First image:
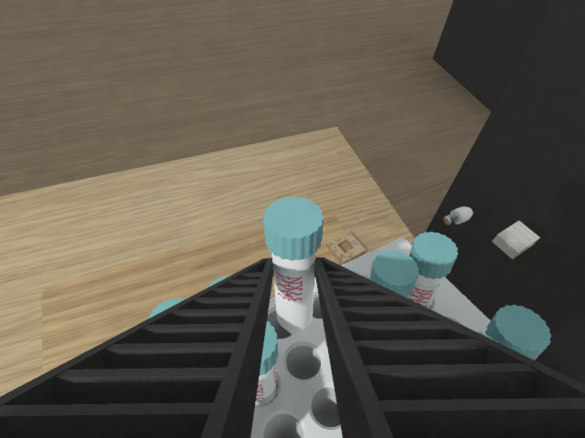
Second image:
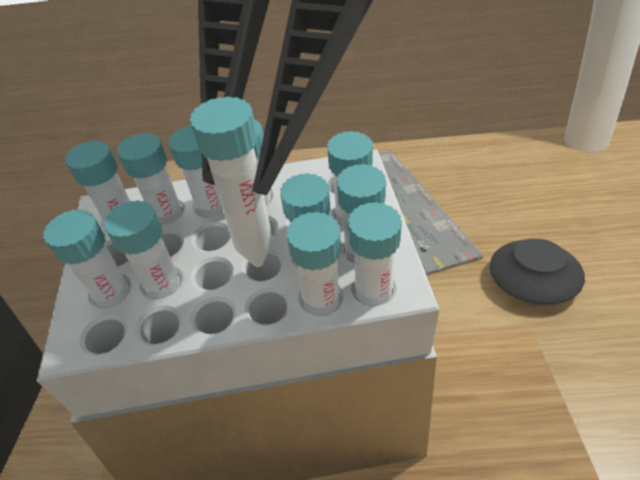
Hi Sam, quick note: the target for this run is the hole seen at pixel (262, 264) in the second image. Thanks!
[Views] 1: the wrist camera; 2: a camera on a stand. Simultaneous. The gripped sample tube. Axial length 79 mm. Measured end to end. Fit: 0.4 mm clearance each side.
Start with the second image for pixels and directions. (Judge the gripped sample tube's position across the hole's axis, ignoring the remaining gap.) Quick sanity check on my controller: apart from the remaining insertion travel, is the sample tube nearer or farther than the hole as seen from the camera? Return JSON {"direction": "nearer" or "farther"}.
{"direction": "nearer"}
